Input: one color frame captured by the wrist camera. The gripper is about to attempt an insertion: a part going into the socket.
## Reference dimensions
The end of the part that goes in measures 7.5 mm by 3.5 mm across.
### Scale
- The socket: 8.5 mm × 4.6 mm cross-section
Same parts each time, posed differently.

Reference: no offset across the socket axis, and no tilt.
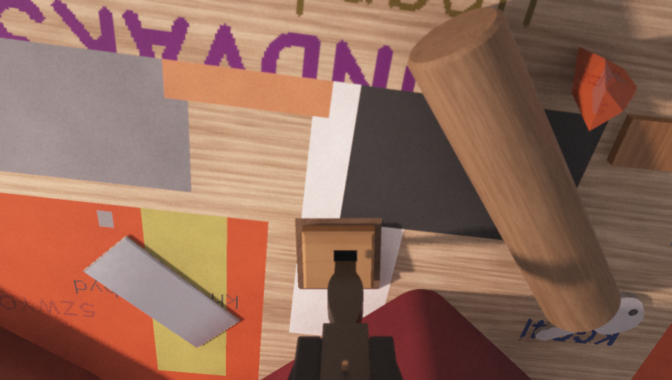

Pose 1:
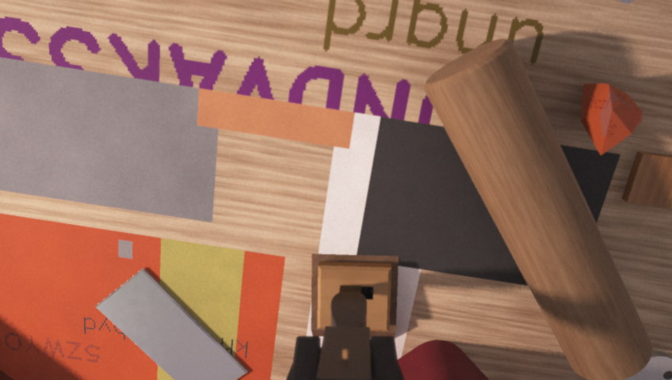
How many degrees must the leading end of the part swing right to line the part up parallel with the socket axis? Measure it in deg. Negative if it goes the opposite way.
0.1
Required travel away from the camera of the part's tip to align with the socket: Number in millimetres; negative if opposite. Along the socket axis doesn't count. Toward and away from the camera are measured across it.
0.9
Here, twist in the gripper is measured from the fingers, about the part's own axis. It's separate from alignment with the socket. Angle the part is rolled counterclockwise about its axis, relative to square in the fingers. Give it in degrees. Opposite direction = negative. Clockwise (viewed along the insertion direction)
-0.2
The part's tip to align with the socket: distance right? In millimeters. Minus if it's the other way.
3.9
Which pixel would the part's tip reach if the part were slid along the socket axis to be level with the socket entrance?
(350, 289)
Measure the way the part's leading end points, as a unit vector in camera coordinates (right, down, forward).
[0.03, -0.17, 0.98]

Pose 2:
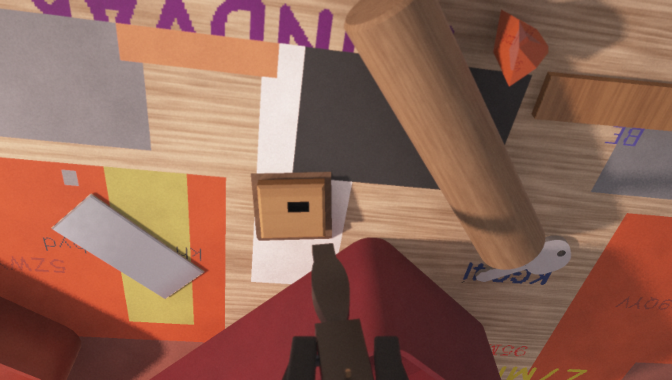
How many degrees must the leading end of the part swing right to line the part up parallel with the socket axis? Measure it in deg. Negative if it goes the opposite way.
6.1
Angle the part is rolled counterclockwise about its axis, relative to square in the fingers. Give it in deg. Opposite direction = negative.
-0.8
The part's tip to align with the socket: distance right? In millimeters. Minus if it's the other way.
-9.3
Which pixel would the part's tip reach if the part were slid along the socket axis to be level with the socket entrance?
(321, 207)
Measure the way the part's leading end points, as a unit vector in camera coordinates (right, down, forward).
[-0.15, -0.54, 0.83]

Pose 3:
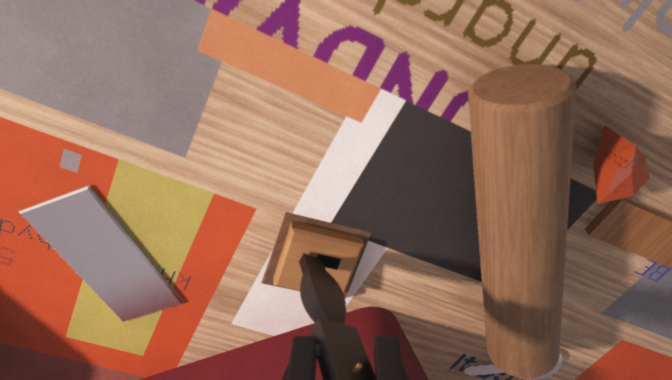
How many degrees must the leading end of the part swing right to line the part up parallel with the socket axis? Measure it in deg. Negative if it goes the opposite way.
7.3
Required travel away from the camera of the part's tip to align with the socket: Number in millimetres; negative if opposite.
2.5
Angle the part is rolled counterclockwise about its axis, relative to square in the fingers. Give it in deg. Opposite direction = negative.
-30.1
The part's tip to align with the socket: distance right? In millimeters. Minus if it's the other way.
6.0
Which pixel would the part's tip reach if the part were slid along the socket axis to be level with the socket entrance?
(310, 258)
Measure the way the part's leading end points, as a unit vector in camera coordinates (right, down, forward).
[-0.24, -0.44, 0.87]

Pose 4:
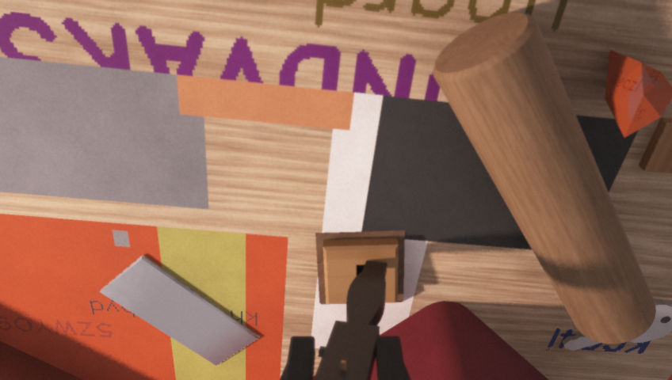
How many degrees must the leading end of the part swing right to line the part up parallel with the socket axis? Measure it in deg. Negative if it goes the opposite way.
-12.0
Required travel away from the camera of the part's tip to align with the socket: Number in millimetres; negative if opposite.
2.1
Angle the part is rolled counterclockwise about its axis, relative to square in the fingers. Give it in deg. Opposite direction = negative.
0.1
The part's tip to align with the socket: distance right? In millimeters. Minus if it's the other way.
-3.0
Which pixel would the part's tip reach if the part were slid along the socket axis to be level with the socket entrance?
(376, 264)
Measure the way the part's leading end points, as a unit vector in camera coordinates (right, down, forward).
[0.21, -0.38, 0.90]

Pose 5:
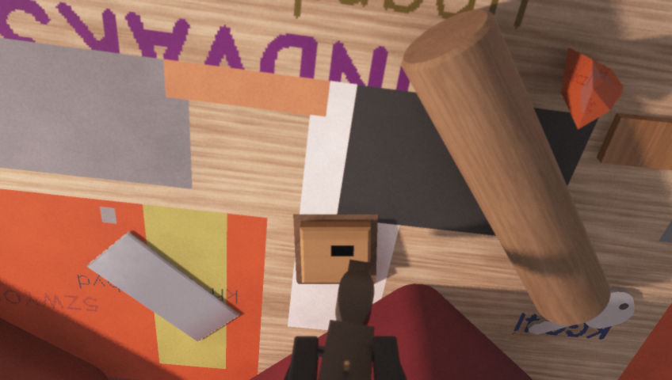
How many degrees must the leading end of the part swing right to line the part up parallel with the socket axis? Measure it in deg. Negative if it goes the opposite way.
-5.4
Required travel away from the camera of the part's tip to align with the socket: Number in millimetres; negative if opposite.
0.9
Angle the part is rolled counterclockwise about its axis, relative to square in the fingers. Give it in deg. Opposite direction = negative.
-7.3
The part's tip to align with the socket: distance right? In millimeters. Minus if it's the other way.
-6.1
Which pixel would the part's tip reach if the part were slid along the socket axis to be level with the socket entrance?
(358, 248)
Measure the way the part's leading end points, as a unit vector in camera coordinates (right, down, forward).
[0.09, -0.39, 0.92]

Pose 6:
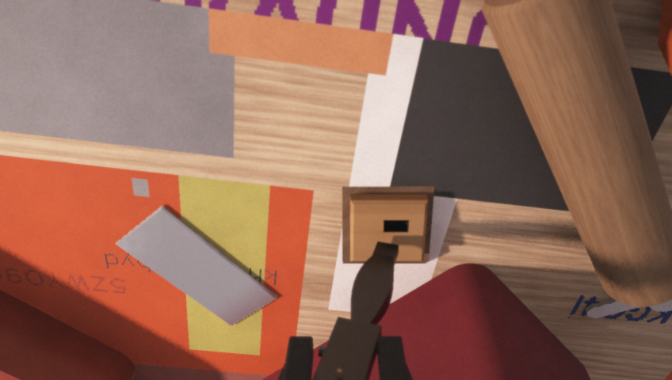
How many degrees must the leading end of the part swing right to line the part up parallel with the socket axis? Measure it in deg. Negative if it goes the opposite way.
-18.7
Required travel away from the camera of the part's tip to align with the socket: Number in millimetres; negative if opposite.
-5.0
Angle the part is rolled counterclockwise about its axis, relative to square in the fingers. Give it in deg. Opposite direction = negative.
1.7
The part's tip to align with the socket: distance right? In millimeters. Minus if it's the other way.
4.0
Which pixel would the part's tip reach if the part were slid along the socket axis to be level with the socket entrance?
(387, 240)
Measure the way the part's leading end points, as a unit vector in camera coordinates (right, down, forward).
[0.29, -0.55, 0.78]

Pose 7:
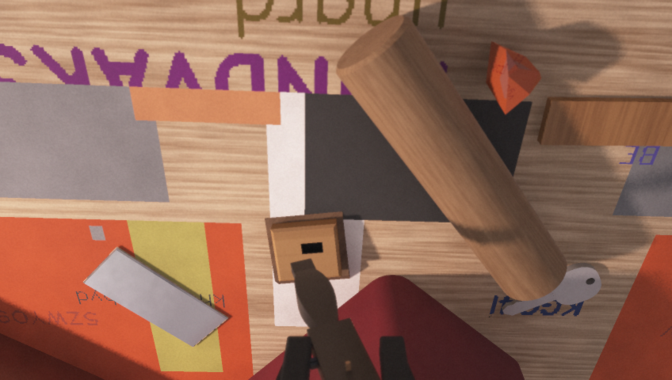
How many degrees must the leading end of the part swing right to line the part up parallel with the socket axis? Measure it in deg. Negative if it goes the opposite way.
17.8
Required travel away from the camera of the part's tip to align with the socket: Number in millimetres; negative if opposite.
7.0
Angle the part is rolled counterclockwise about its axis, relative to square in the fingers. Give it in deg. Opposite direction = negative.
4.2
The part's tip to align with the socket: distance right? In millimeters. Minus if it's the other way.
3.1
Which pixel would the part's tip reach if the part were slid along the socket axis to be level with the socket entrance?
(306, 231)
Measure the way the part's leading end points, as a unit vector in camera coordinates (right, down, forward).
[-0.30, -0.40, 0.87]
